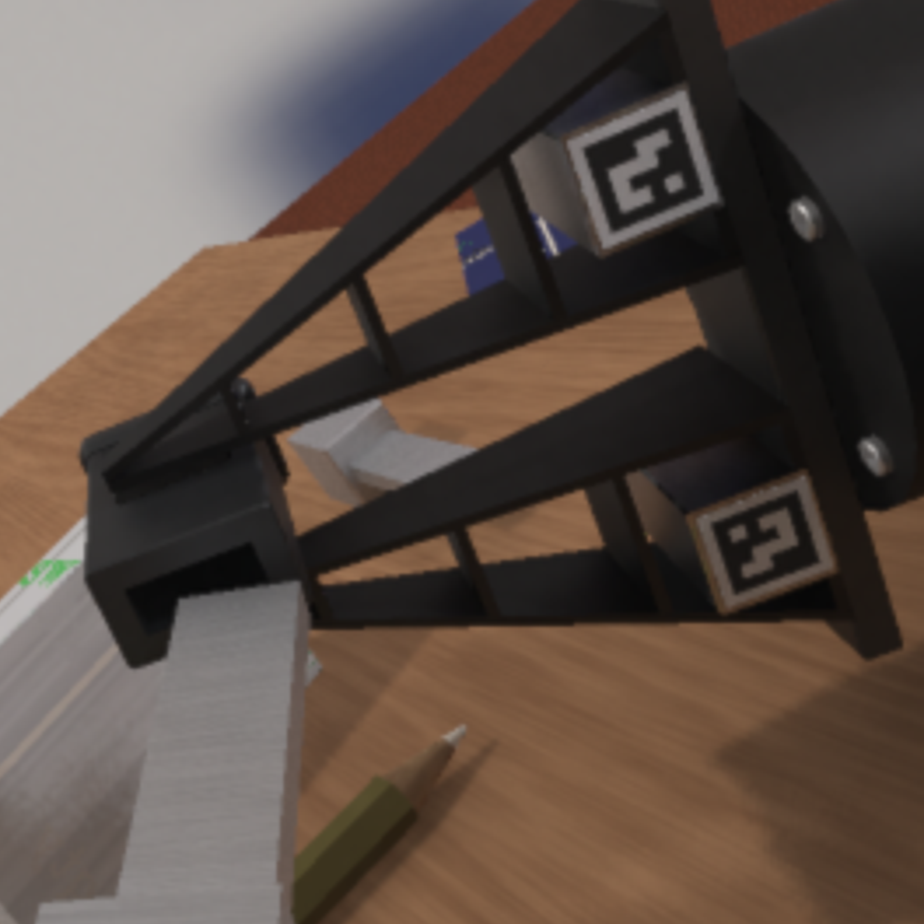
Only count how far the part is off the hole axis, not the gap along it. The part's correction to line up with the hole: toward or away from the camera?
Toward
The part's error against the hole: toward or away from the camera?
Away
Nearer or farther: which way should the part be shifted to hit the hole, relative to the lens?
Nearer
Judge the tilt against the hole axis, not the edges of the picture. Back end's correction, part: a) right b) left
a
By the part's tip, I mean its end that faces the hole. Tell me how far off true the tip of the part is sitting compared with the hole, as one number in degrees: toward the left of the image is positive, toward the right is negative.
-10.1°
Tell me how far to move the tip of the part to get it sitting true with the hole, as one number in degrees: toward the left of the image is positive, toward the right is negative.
10.1°
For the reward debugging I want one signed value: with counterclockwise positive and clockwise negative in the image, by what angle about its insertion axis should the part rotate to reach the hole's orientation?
7.2°
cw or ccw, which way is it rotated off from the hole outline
cw
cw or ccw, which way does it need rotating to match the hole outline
ccw
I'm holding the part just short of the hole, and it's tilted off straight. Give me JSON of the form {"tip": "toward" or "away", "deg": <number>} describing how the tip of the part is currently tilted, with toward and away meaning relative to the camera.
{"tip": "toward", "deg": 3.4}
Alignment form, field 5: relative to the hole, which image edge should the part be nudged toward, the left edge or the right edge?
Left edge
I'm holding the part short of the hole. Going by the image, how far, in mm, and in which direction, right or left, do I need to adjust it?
5.8 mm, left
